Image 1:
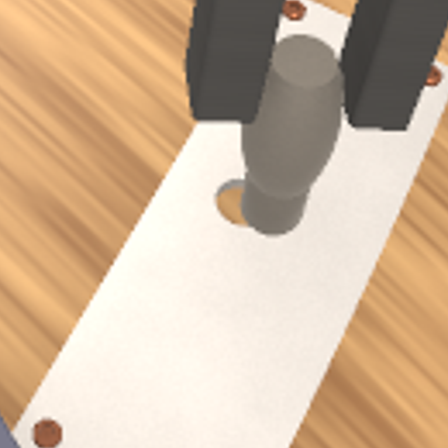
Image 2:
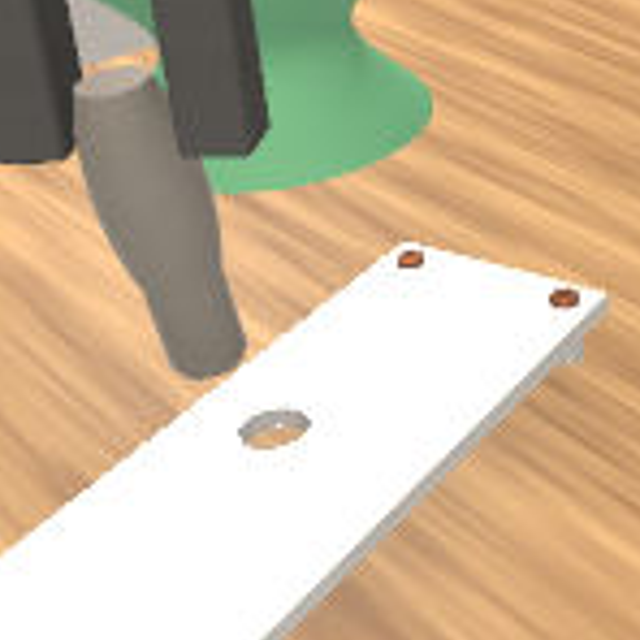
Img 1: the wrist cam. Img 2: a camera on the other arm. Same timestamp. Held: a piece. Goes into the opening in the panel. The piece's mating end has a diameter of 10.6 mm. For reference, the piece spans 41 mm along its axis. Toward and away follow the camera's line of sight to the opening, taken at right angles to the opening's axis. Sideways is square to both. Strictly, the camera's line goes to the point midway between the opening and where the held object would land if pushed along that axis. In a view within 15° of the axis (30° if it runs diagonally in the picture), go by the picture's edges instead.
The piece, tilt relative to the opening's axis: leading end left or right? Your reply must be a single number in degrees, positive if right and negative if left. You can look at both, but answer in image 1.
4
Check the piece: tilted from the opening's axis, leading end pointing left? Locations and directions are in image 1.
no
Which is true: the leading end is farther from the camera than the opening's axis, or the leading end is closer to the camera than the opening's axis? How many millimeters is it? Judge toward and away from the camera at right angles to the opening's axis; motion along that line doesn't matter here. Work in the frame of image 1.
closer, 15 mm
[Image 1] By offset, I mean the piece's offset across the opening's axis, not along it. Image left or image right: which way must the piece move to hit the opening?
Image left
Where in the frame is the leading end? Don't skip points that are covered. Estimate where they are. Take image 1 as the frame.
(270, 212)
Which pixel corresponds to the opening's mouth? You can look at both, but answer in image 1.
(243, 201)
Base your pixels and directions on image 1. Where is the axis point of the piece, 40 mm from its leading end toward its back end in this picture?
(303, 64)
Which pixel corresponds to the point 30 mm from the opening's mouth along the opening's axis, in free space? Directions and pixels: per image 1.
(272, 111)
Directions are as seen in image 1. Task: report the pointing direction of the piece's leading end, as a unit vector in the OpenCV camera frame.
[0.09, 0.33, 0.94]
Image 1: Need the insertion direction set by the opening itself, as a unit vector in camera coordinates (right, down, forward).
[0.02, 0.33, 0.94]
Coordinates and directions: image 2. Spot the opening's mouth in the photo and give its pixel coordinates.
(274, 428)
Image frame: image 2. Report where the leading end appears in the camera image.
(211, 360)
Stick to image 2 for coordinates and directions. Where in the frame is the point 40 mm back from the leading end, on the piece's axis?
(114, 88)
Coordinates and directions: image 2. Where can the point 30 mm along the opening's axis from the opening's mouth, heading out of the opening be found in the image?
(233, 260)
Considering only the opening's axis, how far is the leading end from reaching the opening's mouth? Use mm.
24 mm
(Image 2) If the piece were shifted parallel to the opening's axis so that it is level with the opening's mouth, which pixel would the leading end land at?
(247, 495)
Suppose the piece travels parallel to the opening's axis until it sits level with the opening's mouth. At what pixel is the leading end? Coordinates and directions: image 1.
(246, 277)
